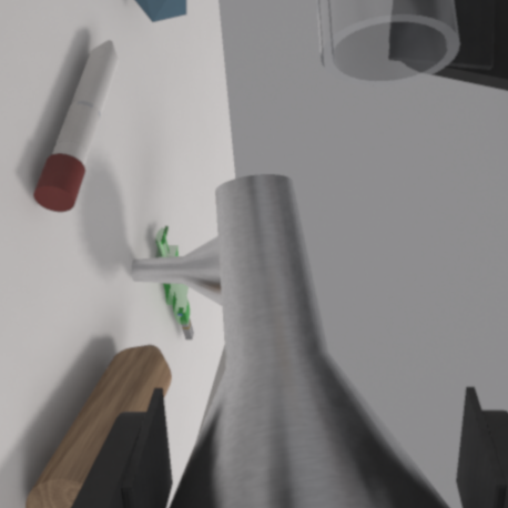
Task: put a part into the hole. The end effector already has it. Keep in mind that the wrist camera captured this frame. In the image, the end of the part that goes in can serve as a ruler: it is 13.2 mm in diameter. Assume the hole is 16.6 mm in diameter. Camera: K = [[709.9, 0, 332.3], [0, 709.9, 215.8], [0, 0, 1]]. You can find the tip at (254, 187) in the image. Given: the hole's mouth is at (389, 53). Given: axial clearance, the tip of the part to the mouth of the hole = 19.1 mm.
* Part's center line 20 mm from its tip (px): (274, 334)
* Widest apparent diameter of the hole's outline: 116 px
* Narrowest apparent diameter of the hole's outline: 58 px
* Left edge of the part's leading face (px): (215, 193)
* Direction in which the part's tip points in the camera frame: [-0.16, -0.96, 0.24]
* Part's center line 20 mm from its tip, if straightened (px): (259, 335)
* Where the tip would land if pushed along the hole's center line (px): (249, 61)
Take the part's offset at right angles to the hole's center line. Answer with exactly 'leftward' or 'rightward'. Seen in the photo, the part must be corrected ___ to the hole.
rightward
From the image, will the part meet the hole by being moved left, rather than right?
No
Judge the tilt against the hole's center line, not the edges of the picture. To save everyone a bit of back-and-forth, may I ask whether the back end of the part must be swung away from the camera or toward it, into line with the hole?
Toward
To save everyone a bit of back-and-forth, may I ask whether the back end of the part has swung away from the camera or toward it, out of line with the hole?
Away
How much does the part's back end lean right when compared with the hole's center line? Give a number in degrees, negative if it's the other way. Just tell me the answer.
5.2
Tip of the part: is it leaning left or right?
Left.
